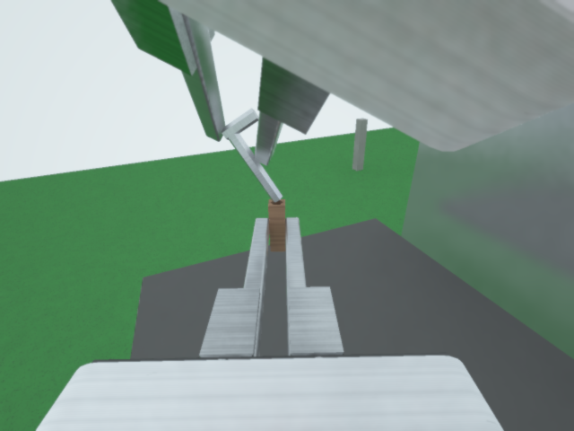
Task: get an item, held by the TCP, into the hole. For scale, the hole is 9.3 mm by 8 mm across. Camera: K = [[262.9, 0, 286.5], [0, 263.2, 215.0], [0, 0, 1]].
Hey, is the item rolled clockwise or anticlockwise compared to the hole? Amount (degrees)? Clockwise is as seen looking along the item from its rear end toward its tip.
Hard to tell from this view: probably between 14° clockwise and 26° anticlockwise. I'd look again from closer, or from another side.
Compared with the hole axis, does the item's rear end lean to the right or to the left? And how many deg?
left, 31°
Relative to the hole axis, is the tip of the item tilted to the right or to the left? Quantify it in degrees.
right, 31°
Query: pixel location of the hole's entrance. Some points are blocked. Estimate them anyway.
x=276, y=202
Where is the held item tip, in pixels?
x=277, y=199
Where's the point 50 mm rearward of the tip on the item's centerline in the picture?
x=235, y=138
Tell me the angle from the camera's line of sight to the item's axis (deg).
69°
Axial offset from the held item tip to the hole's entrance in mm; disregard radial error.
3 mm
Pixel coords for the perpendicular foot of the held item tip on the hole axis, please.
x=276, y=198
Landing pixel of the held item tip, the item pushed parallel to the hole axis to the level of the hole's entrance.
x=278, y=203
